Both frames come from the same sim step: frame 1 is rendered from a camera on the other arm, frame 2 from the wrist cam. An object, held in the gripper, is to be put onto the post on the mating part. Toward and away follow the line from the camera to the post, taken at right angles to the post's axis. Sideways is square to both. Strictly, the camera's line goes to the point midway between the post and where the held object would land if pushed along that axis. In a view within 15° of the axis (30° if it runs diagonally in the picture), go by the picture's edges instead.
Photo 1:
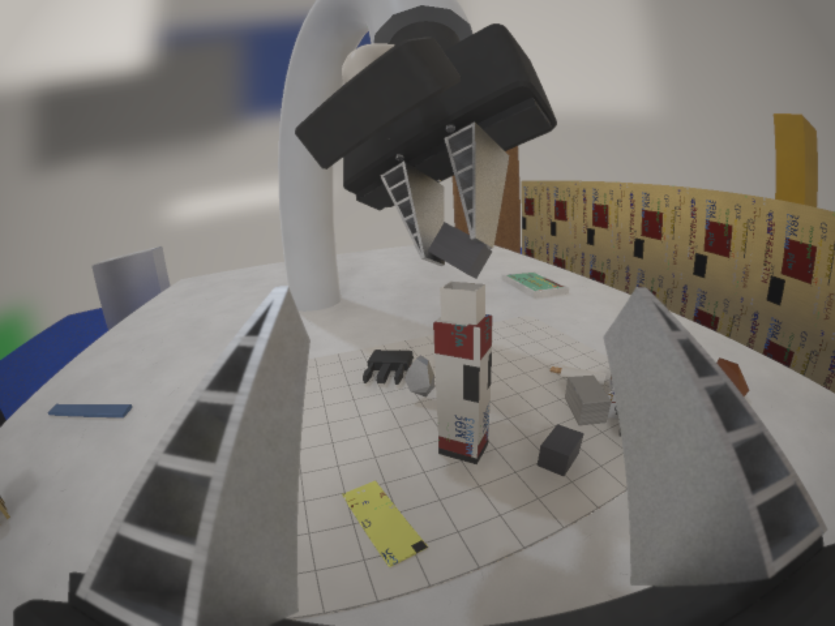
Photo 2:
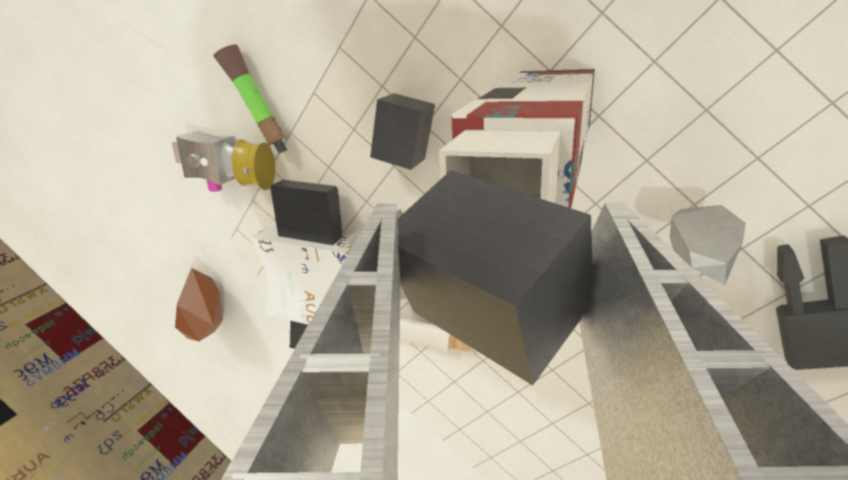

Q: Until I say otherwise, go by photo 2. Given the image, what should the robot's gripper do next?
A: Swing the object's tail end 12° to the right and 32° nearer to the camera, pivoting on its leading end. Move the object 7.5 mm to the left. Then slide it straight on.

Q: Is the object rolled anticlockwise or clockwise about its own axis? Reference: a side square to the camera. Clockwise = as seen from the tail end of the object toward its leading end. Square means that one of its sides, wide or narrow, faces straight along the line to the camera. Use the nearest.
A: Anticlockwise

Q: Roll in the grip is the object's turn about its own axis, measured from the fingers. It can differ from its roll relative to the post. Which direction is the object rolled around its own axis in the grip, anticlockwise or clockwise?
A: Anticlockwise
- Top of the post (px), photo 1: (462,286)
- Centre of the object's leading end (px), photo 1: (452,265)
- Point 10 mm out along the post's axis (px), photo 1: (462,266)
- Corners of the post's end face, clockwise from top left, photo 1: (439,288), (450,281), (485,284), (476,291)
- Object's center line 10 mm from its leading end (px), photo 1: (462,248)
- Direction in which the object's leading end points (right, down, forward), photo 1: [-0.49, 0.85, 0.18]
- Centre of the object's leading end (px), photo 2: (521,233)
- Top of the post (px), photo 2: (492,190)
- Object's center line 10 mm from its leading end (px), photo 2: (482,277)
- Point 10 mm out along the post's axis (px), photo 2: (477,211)
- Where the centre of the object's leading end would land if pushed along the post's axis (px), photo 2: (530,212)
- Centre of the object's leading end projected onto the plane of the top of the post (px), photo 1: (453,283)

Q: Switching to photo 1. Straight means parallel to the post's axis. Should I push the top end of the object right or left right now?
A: Left

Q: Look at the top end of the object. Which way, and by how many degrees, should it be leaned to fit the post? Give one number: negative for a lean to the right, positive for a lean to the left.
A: +32°

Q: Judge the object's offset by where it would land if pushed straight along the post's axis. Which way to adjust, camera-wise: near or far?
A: Near.

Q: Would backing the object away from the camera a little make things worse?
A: Yes
